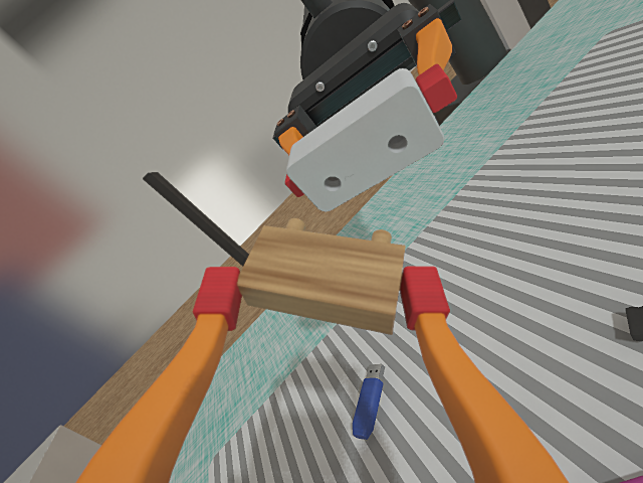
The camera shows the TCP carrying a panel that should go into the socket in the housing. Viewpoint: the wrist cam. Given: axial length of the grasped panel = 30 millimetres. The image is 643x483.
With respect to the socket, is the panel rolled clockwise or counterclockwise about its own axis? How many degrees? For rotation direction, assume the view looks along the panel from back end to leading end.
clockwise, 32.4 degrees
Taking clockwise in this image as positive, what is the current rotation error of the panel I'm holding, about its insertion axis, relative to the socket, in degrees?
+32.4°
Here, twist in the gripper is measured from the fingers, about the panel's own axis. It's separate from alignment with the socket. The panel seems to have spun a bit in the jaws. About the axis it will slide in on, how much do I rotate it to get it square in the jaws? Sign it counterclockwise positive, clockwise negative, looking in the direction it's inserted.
-6.0°
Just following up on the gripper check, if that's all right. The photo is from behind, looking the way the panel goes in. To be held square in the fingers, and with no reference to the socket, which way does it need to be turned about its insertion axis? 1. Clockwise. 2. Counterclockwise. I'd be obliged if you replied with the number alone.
1
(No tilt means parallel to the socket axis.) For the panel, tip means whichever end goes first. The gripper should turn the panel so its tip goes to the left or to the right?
So the tip goes to the left.
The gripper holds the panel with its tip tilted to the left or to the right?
The tip is tilted to the right.
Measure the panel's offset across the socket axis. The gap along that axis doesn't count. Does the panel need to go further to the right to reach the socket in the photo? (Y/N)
Y
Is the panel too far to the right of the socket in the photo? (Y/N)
N
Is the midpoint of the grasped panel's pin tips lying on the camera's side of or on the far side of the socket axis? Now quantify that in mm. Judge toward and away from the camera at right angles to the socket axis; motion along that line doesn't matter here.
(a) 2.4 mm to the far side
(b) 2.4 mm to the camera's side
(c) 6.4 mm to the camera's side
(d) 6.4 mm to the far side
d
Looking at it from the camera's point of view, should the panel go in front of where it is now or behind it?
front
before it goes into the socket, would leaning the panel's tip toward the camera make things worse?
yes
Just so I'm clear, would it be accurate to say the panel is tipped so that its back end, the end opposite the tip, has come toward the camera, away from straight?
No
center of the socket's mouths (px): [363, 165]
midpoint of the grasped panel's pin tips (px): [338, 228]
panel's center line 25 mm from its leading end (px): [317, 294]
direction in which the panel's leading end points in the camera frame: [0.26, -0.76, 0.59]
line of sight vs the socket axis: 29.7 degrees
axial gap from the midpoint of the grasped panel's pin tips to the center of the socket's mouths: 28.3 mm
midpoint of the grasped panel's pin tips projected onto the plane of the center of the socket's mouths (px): [338, 181]
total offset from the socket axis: 11.5 mm
